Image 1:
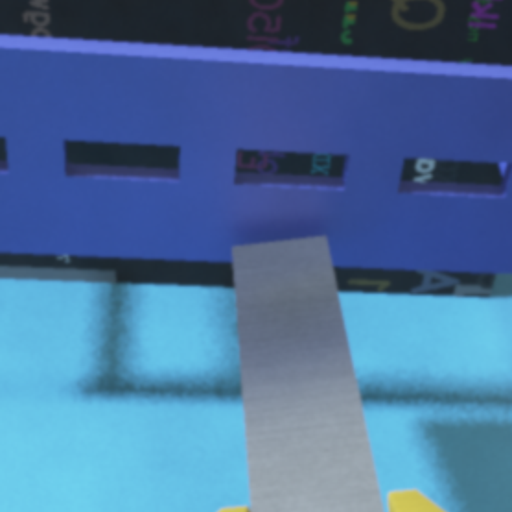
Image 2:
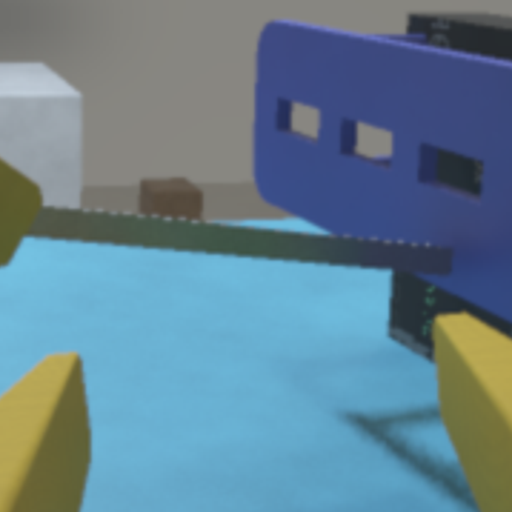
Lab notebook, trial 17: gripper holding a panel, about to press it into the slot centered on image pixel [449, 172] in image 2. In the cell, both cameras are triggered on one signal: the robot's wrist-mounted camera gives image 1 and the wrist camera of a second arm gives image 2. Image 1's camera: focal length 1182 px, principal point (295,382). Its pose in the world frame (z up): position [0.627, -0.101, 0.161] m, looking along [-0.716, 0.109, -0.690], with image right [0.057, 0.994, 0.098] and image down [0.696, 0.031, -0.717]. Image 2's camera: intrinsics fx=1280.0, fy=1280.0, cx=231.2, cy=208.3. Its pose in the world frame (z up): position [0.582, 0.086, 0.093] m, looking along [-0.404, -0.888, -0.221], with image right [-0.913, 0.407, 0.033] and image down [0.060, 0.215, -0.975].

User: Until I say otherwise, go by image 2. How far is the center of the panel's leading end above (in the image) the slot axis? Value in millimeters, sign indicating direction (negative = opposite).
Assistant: -13

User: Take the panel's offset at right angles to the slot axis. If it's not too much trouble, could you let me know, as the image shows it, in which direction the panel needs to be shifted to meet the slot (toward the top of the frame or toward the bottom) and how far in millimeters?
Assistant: Toward the top of the frame, 13 mm

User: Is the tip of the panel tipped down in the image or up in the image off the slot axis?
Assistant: Down

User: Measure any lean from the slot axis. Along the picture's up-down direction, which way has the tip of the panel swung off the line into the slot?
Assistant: Downward

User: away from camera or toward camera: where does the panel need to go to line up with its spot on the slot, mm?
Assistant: toward camera, 4 mm

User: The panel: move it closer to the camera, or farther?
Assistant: Closer

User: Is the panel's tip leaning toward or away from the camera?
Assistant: It's leaning away from the camera.

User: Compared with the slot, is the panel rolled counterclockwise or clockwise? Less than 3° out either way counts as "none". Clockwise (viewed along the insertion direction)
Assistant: Counterclockwise

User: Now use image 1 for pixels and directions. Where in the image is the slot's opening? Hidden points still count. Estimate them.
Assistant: (291,169)

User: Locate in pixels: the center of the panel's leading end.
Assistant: (280,252)

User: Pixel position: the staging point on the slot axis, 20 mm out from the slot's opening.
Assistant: (298,247)

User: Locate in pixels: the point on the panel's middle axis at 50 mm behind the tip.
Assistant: (305,436)

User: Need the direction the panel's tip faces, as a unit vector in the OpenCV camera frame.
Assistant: [-0.08, -0.57, 0.82]

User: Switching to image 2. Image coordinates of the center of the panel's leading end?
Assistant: (424,258)

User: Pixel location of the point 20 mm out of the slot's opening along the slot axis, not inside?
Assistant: (338,178)

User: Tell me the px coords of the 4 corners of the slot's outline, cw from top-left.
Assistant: (420,141), (483,161), (480,204), (417,181)

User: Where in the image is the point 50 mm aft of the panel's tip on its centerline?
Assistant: (135,230)

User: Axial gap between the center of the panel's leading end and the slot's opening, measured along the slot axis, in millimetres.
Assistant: 3 mm

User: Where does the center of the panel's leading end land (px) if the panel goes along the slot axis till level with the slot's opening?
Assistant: (440,257)

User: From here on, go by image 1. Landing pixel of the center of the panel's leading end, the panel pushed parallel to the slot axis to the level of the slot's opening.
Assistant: (279,240)

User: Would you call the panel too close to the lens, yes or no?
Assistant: No

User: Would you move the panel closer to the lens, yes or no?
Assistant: Yes
